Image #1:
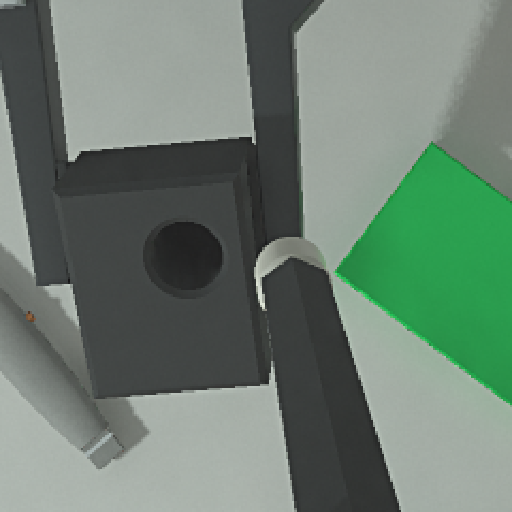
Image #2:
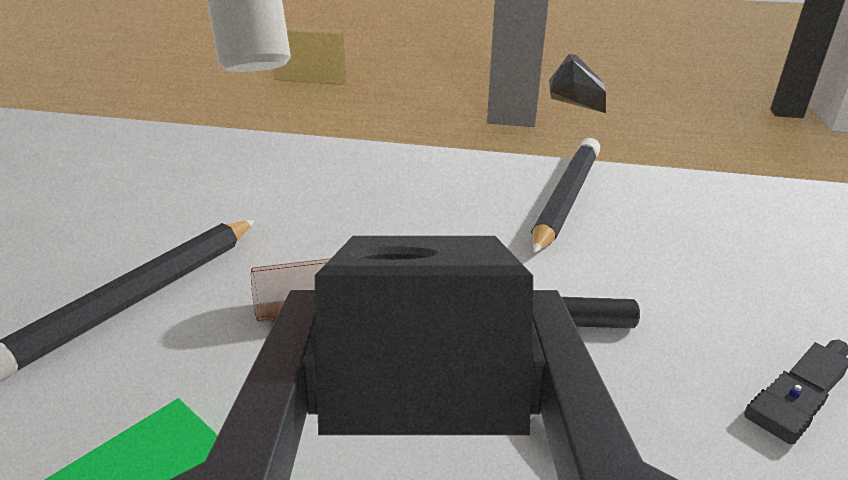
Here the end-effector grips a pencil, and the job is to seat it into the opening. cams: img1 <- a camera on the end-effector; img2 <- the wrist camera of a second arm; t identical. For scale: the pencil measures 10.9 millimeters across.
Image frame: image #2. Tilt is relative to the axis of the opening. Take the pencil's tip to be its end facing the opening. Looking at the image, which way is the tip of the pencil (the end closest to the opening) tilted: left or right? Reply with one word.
right
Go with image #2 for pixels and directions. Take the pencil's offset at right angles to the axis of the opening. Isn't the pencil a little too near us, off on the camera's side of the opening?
Yes
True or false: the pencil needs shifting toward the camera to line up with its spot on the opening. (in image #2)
False
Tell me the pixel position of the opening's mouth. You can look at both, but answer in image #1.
(186, 258)
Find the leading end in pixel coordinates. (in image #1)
(290, 269)
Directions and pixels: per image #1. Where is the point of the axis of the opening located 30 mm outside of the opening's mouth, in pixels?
(161, 322)
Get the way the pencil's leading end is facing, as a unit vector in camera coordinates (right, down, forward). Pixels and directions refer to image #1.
[-0.11, -0.39, 0.91]
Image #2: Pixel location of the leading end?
(255, 66)
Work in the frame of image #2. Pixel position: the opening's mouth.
(394, 252)
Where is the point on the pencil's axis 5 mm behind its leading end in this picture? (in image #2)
(250, 33)
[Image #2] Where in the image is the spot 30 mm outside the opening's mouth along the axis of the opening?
(393, 73)
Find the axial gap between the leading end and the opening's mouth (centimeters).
3.00 cm
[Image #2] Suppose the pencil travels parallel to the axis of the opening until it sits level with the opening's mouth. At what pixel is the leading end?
(262, 258)
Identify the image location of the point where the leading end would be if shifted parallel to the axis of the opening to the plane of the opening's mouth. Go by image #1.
(299, 210)
